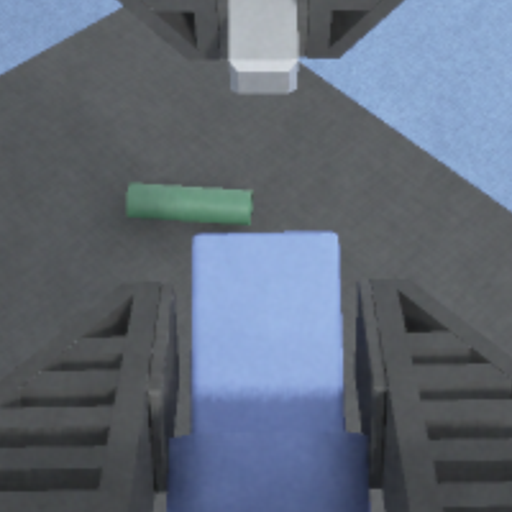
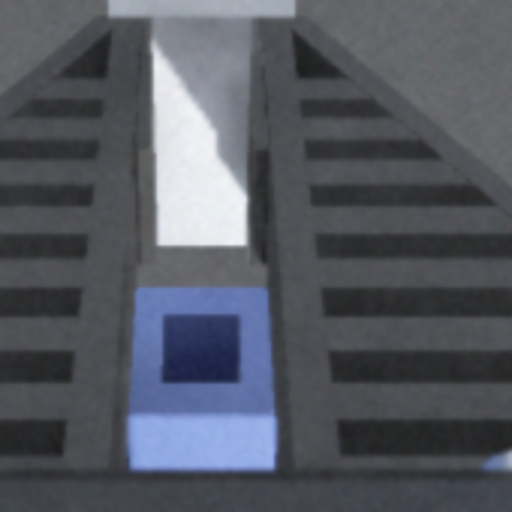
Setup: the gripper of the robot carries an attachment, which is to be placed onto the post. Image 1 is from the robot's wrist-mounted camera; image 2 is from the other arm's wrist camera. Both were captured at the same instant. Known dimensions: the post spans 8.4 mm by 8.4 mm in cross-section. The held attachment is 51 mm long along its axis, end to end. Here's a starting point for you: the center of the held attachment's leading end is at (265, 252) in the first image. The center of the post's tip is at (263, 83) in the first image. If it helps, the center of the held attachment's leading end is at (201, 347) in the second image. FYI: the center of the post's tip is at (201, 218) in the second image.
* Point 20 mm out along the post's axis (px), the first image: (265, 236)
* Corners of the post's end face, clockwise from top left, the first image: (238, 72), (289, 71), (288, 93), (239, 93)
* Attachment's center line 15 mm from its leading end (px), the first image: (267, 380)
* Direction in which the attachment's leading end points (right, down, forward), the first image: [-0.02, -0.94, 0.35]
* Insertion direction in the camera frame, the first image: [-0.02, -0.94, 0.35]
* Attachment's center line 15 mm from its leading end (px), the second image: (201, 423)
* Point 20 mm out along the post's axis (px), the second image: (201, 337)
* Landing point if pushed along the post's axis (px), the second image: (201, 218)
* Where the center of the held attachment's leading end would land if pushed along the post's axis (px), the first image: (263, 83)

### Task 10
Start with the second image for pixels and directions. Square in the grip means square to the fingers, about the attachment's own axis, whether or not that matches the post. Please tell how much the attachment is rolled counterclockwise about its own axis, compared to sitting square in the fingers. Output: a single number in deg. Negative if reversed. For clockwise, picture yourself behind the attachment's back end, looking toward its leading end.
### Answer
0

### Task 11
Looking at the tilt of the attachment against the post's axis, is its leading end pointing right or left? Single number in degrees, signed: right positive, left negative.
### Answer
0
